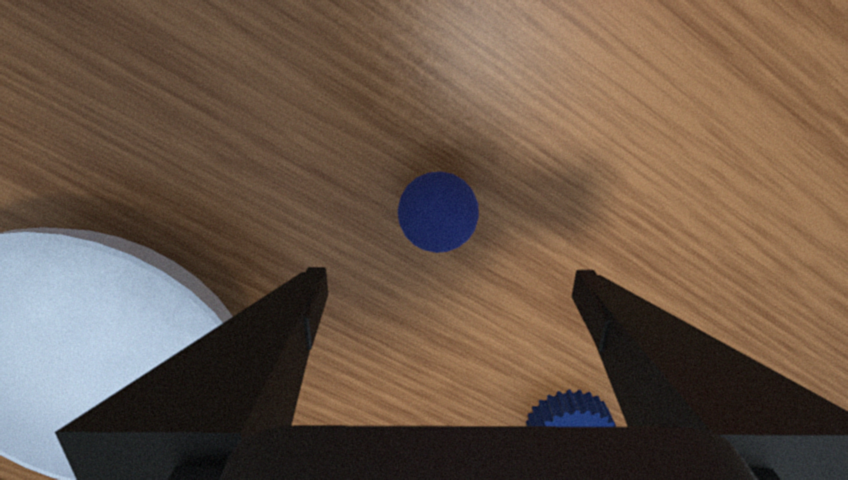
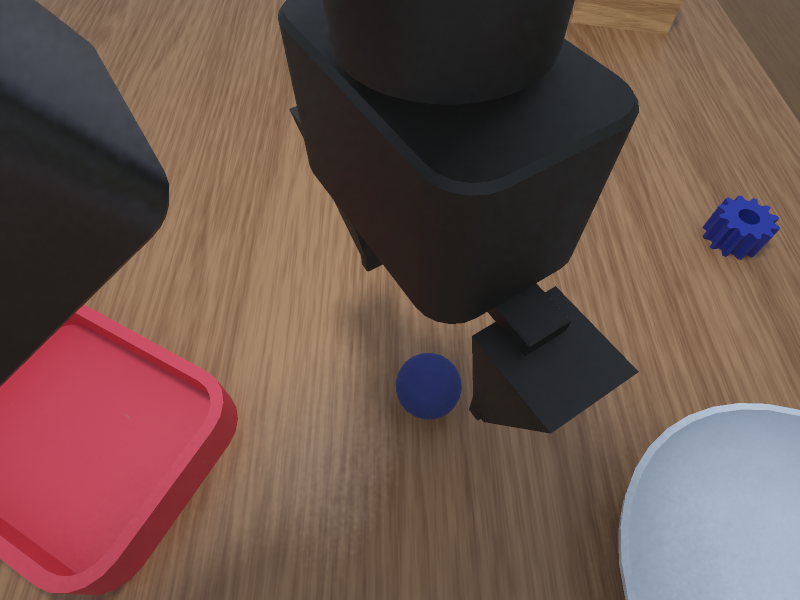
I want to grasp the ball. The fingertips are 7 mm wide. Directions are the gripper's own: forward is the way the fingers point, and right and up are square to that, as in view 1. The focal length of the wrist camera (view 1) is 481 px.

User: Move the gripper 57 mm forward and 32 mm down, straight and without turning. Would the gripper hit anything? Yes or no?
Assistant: No

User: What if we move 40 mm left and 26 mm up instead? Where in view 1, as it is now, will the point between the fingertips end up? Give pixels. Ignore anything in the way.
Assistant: (307, 198)

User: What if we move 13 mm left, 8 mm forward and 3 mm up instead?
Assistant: (406, 261)

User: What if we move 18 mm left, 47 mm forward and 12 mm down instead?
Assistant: (397, 245)

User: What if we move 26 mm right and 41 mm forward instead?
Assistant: (514, 225)
